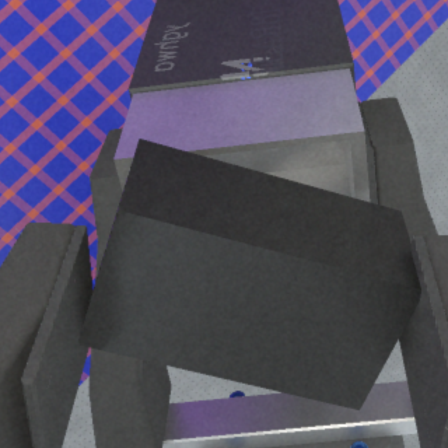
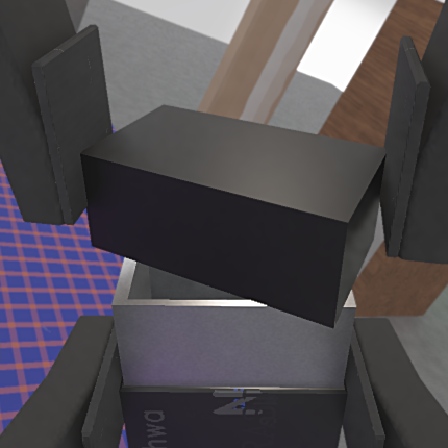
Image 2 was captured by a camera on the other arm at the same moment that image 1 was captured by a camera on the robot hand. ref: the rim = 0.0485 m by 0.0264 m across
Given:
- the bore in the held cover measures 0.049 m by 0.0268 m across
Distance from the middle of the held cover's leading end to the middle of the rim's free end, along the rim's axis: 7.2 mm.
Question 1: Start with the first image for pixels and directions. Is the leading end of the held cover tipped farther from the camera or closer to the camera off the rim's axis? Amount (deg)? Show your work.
Leading end at (249, 234)
20 mm back along its center line: (248, 311)
If it were straight, that would be at (248, 316)
The difference has a component of 4.9 px closer to the camera
At about 4.29 px/mm, that's 4.9 / 4.29 = 1.1 mm
Its rear end leans asin(1.1 / 20) = 3° that way, so its leading end points farther from the camera
=> farther, 3 deg

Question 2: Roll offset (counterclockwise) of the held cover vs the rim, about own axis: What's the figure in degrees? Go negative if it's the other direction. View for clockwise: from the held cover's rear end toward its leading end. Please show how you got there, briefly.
Across its leading end, its midline runs from (120, 200) to (372, 267)
Matched to the rim, that would run from (119, 249) to (382, 220)
So it's rolled about 26° clockwise
=> -26

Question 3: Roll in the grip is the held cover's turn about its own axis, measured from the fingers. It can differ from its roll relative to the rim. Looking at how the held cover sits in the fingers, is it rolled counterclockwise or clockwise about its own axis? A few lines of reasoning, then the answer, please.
Across its leading end, its midline runs from (120, 200) to (372, 267)
Square in the fingers, that would run from (116, 231) to (381, 237)
So it's rolled about 16° clockwise
=> clockwise

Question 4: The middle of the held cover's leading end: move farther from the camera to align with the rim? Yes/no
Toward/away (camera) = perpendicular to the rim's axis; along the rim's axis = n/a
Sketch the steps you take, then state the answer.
The first image: leading end at (249, 234), rim at (247, 199)
The second image: leading end at (234, 244), rim at (234, 262)
Let g be the gap along the axis, d the offset away from the first image's camera, and s the offset to the right in the first image
s ≈ 0.5 mm
In the first image it looks 6.7 mm out along the axis: 0.63 g + 0.78 d = 6.7
In the second image it looks 3.7 mm out along the axis: 0.76 g - 0.64 d - 0.1 s = 3.7
Solving: g = 7.2 mm, d = 2.7 mm
=> no
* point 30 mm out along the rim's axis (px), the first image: (245, 318)
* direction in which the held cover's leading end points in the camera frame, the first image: [-0.01, -0.41, 0.91]
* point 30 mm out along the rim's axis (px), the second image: (234, 140)
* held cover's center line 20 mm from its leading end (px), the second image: (235, 157)
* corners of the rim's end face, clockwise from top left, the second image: (133, 225), (335, 226), (356, 307), (111, 305)
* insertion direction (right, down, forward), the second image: [0.00, 0.85, 0.52]
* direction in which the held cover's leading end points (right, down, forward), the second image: [-0.01, 0.88, 0.47]
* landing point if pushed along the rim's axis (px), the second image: (234, 270)
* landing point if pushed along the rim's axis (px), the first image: (249, 210)
